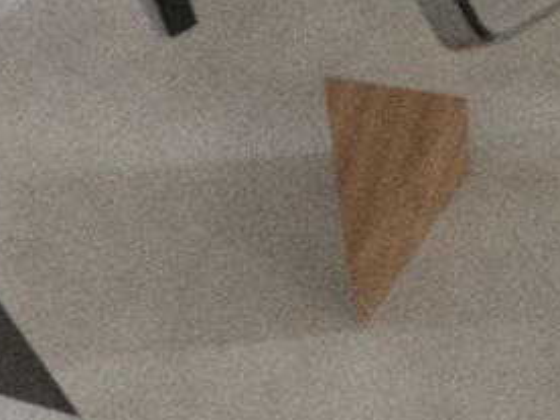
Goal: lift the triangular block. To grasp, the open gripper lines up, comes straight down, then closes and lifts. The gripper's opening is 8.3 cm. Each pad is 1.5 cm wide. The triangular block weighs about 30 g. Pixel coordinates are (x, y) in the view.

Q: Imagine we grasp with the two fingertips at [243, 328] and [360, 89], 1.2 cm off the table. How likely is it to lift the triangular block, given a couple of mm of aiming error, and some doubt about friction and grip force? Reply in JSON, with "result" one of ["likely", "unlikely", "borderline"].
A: {"result": "borderline"}
